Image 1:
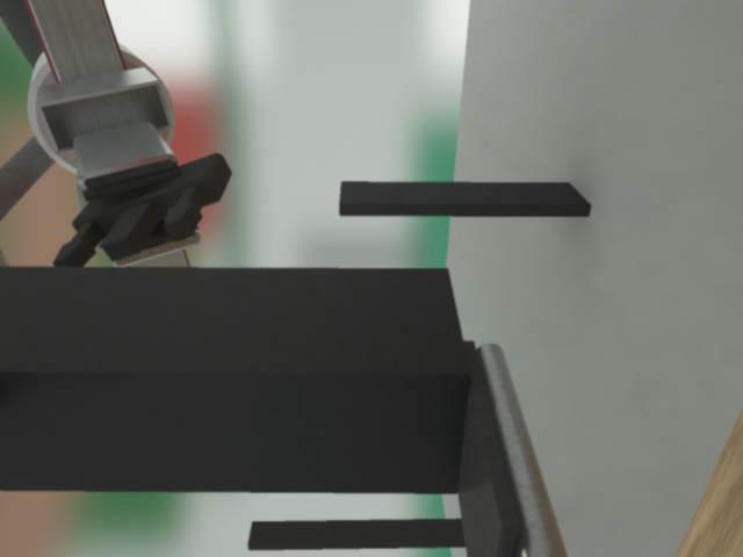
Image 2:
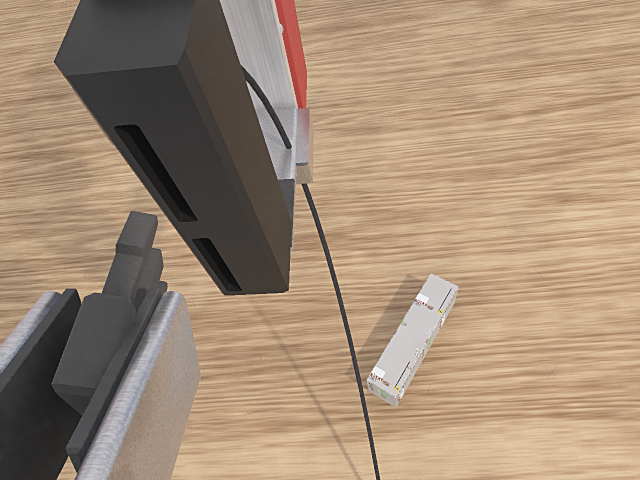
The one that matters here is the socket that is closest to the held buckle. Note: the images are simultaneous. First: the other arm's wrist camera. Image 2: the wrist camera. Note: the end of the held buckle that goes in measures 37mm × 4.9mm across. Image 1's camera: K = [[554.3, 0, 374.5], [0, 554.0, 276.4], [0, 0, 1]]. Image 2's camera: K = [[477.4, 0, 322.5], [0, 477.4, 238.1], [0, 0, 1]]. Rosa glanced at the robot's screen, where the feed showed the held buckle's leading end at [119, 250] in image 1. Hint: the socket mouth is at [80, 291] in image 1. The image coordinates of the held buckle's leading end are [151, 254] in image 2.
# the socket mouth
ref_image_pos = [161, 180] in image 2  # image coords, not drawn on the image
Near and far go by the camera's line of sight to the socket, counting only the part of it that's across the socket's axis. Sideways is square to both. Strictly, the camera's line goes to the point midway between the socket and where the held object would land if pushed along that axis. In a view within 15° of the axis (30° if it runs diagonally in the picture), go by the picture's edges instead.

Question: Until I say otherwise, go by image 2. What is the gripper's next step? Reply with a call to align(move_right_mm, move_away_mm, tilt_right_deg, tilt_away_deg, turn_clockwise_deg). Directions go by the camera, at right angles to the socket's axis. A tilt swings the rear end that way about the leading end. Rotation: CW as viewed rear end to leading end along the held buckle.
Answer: align(-1.4, 3.1, 5, -1, -19)

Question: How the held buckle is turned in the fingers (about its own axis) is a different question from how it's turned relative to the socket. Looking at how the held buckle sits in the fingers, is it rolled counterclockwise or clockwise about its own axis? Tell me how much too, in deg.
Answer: 13 degrees clockwise

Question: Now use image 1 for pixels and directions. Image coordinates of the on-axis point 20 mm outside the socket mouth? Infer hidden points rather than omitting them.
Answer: [121, 243]

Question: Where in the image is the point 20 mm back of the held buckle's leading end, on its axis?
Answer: [146, 208]

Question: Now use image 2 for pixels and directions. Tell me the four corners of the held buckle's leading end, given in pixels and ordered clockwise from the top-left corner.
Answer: [129, 210], [156, 215], [167, 288], [147, 284]

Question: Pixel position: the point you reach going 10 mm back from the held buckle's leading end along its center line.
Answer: [138, 297]

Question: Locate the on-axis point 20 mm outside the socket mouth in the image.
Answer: [145, 252]

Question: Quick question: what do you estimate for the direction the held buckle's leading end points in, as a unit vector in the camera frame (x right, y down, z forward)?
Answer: [0.08, -0.85, 0.52]

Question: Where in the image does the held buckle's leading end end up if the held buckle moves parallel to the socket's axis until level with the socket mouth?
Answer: [168, 174]

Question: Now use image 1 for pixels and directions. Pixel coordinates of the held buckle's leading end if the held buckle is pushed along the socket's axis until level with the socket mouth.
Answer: [73, 303]
